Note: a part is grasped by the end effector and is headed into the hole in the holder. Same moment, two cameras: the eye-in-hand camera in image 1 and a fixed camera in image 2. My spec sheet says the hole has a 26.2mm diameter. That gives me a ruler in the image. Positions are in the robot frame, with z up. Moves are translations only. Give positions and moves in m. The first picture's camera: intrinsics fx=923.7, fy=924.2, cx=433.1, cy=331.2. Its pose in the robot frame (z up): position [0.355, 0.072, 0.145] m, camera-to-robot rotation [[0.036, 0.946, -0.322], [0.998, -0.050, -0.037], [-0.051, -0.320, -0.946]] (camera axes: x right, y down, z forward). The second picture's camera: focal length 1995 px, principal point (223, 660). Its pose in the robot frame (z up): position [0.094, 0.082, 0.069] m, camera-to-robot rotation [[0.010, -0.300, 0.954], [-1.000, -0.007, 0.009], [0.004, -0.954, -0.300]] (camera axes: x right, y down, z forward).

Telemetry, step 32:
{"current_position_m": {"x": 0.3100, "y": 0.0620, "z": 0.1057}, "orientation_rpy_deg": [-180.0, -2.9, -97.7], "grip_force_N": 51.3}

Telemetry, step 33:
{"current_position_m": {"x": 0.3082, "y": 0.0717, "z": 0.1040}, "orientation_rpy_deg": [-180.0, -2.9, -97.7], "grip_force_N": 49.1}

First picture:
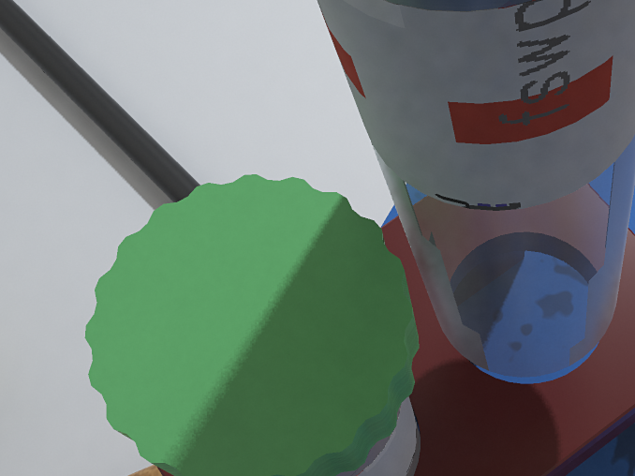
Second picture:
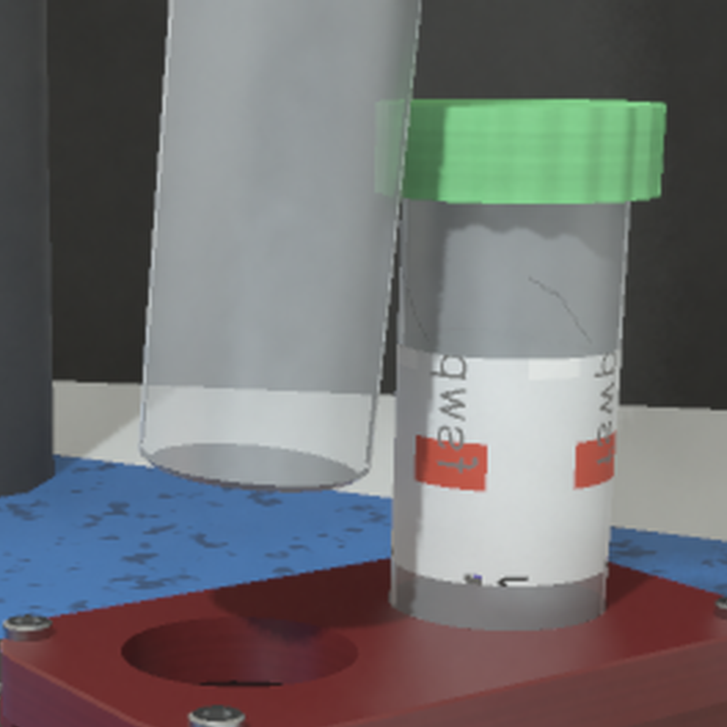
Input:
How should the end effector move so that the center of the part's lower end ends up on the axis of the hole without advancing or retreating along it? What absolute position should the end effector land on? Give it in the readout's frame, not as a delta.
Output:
{"x": 0.3032, "y": 0.0731, "z": 0.1040}
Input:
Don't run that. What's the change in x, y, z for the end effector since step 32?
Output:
{"x": -0.0018, "y": 0.0097, "z": -0.0017}
